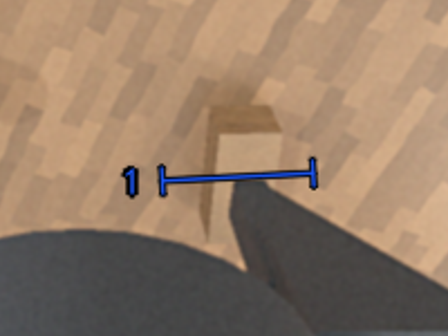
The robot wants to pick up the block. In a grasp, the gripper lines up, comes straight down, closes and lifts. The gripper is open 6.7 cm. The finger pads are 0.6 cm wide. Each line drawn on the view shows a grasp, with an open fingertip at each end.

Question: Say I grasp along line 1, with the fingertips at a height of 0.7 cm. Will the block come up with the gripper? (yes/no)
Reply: yes
